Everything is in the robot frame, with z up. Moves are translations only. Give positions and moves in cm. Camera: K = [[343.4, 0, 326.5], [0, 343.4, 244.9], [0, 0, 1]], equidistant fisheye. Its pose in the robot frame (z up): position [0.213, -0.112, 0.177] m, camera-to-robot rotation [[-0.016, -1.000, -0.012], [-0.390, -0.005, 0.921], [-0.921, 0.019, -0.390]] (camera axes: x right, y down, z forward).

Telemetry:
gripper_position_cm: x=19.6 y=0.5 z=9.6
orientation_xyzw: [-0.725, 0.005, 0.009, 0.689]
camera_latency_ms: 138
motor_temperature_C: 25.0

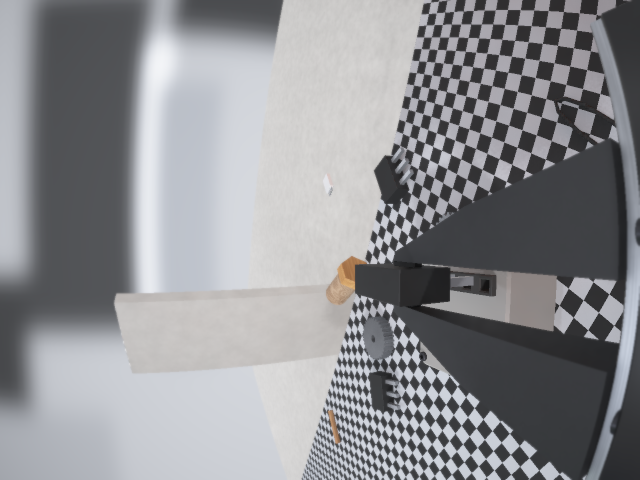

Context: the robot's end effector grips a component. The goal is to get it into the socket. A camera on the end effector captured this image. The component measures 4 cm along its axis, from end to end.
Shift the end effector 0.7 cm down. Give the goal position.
x=19.6 y=0.5 z=8.9
